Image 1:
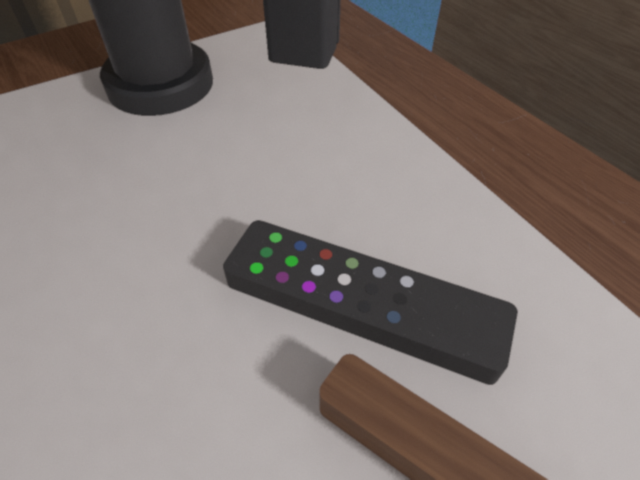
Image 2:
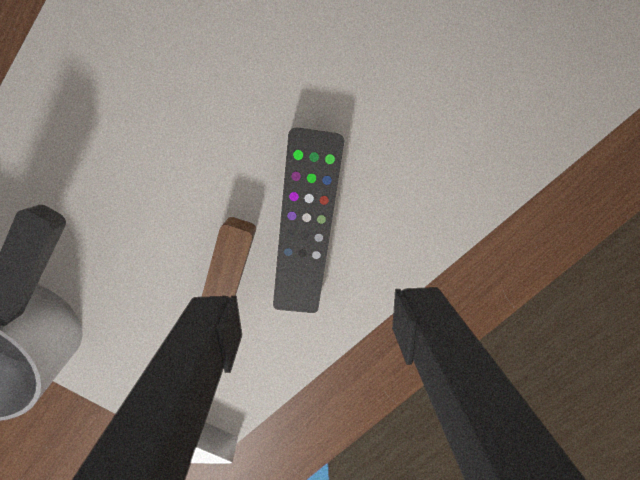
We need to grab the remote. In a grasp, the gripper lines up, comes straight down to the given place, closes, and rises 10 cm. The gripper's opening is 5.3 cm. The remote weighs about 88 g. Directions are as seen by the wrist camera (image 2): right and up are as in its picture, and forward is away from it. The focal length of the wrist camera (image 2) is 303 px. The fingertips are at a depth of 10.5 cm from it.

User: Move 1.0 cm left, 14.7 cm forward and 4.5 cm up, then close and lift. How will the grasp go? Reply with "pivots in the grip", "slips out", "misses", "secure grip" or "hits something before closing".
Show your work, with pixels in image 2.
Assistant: Open fingertips: (274, 217) and (338, 215)
Their height above the table: 1.0 cm
Way in: clear.
The fingers overlap it by 0.7 cm from their tips.
Width at the pads: 4.4 cm
Once gripped, the pads press on it about 10° from head-on.
Weight: about 88 g
Center of mass: (305, 228), 1.1 cm horizontally from the middle of where it's gripped
The pads can hold that.
Answer: secure grip

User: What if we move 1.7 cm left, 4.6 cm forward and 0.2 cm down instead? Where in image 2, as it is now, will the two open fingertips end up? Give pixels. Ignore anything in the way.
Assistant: (229, 295) and (336, 291)

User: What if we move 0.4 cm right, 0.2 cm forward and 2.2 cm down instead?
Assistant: (251, 374) and (401, 367)
